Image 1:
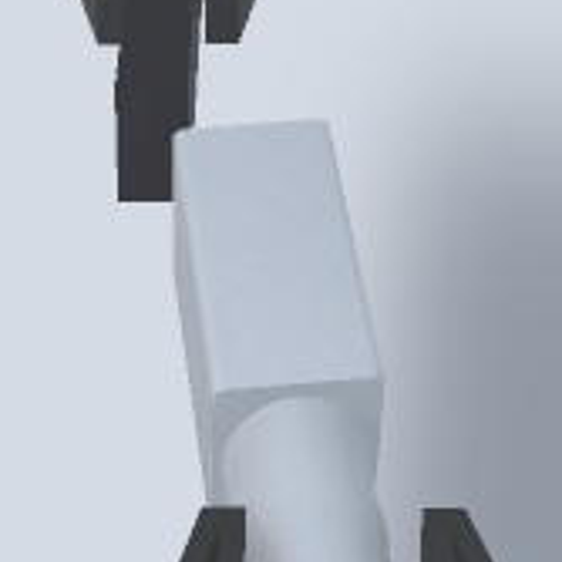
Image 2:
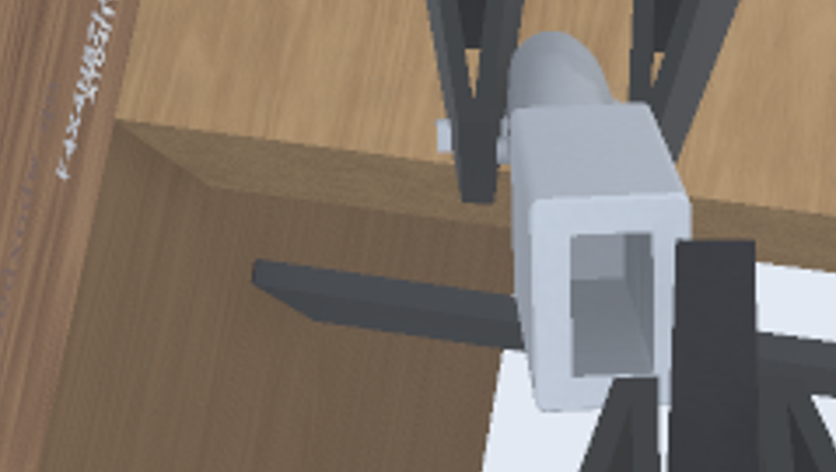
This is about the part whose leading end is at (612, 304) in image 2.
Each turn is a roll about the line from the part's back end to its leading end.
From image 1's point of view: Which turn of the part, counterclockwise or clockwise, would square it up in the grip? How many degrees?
counterclockwise, 1°
